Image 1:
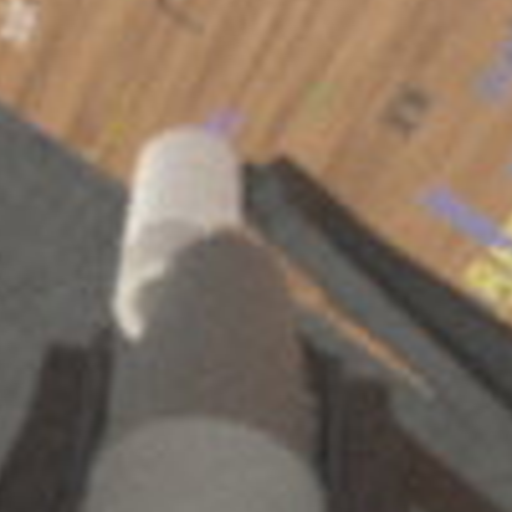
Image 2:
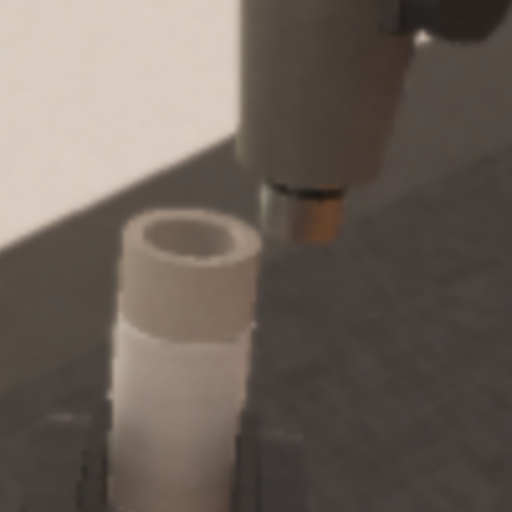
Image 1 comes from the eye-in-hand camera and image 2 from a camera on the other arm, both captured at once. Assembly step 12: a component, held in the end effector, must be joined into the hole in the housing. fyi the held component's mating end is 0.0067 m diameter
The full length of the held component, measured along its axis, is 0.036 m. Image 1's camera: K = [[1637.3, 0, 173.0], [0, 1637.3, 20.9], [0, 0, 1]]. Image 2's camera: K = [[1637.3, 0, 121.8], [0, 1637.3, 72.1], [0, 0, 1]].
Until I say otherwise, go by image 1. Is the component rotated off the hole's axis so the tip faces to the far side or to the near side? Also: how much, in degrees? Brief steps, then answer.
If it were straight, the component would be seen about 36° from end-on
It's seen about 33° from end-on
Its tail end leans 36 - 33 = 3° to the near side, so its tip points to the far side
Answer: 3° to the far side
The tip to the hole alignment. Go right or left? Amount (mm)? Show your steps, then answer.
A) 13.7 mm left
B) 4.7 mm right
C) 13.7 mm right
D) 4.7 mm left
Tip at [228, 253], hole at [173, 307]
Gap along the axis ≈ 0.6 mm
Pushed straight in, it lands at [228, 249]
Its miss has a component of 49.7 px right
Scale that way ≈ 10.47 px/mm
Offset = 49.7 / 10.47 = 4.7 mm
Answer: D
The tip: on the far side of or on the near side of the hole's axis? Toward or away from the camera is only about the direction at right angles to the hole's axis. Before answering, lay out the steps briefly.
Image 1: tip at [228, 253], hole at [173, 307]
Image 2: tip at [298, 229], hole at [192, 236]
Let g be the gap along the axis, d the offset away from image 1's camera, and s the offset to the right in image 1
s ≈ 4.7 mm
In image 1 it looks -5.6 mm out along the axis: 0.62 g + 0.78 d - 0.02 s = -5.6
In image 2 it looks 1.4 mm out along the axis: 0.92 g - 0.29 d - 0.28 s = 1.4
Solving: g = 0.6 mm, d = -7.5 mm
Answer: near side
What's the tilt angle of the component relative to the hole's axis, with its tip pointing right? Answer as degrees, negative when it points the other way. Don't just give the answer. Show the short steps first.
Tip at [228, 253]
30 mm back along its center line: [207, 465]
If it were straight, that would be at [211, 483]
The difference has a component of 5.7 px left
At about 12.88 px/mm, that's 5.7 / 12.88 = 0.4 mm
Its tail end leans asin(0.4 / 30) = 1° that way, so its tip points right
Answer: +1
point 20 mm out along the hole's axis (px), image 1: [155, 453]
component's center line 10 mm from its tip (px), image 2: [315, 113]
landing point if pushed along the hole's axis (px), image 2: [298, 236]
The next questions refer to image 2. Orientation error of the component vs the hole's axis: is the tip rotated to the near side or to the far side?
near side
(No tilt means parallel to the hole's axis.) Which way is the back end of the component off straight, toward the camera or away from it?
Away from the camera, by 3°.
